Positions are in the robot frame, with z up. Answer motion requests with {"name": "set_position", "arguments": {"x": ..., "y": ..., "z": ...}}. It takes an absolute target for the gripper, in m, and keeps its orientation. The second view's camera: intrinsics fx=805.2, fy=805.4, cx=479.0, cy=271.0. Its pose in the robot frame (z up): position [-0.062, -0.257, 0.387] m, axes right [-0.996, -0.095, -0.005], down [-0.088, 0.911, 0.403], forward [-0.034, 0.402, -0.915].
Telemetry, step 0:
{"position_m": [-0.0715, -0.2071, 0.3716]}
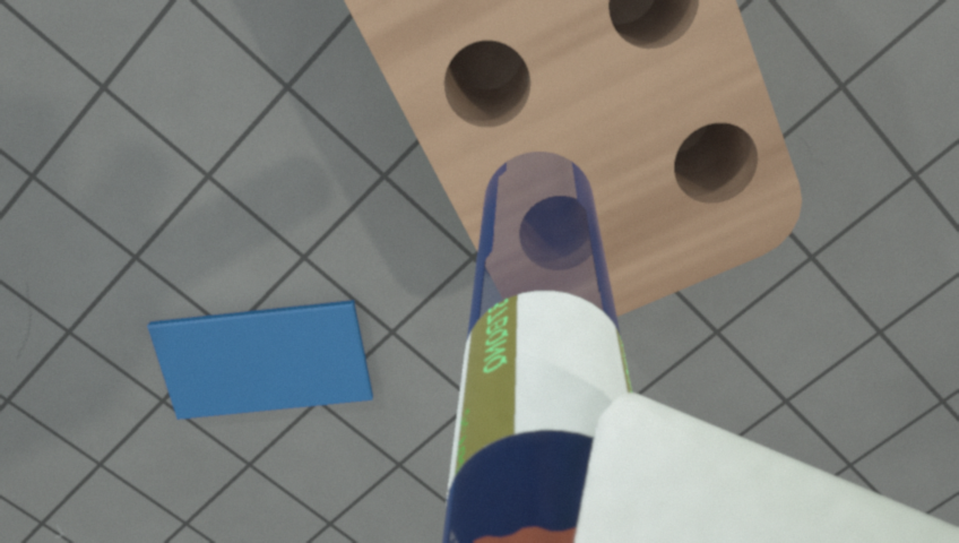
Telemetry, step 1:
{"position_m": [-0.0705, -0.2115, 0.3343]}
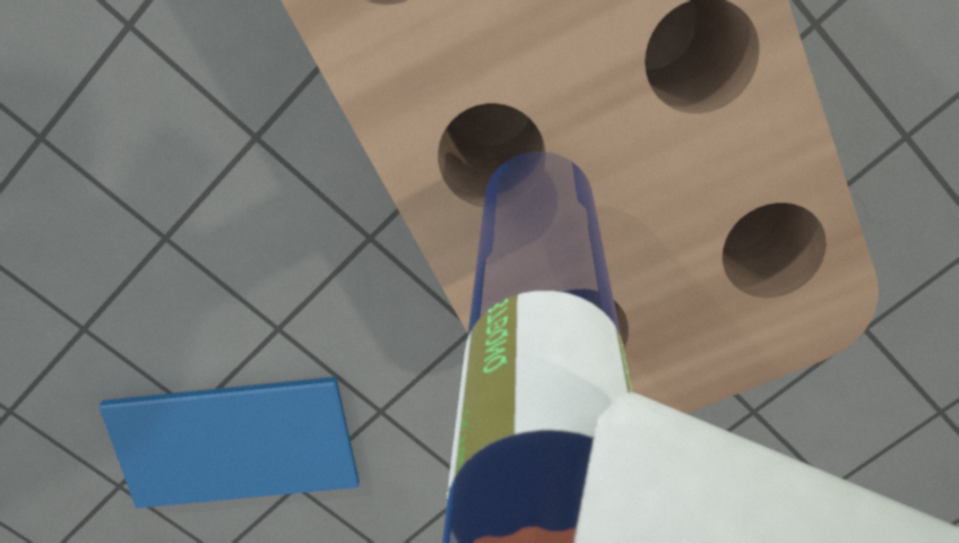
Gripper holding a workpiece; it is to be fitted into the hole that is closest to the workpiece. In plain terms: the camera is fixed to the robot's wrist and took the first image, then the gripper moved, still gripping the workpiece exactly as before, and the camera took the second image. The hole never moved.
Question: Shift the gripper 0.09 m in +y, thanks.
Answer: {"name": "set_position", "arguments": {"x": -0.0705, "y": -0.1215, "z": 0.3343}}

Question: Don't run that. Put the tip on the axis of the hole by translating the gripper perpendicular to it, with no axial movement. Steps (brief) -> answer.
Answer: Now at [-0.0705, -0.2115, 0.3343]
Move by [0.0077, -0.0044, 0.0000]
x: -0.0705 + 0.0077 = -0.0628
y: -0.2115 - 0.0044 = -0.2159
z: 0.3343 + 0.0000 = 0.3343
Answer: {"name": "set_position", "arguments": {"x": -0.0628, "y": -0.2159, "z": 0.3343}}

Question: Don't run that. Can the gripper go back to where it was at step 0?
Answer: {"name": "set_position", "arguments": {"x": -0.0715, "y": -0.2071, "z": 0.3716}}
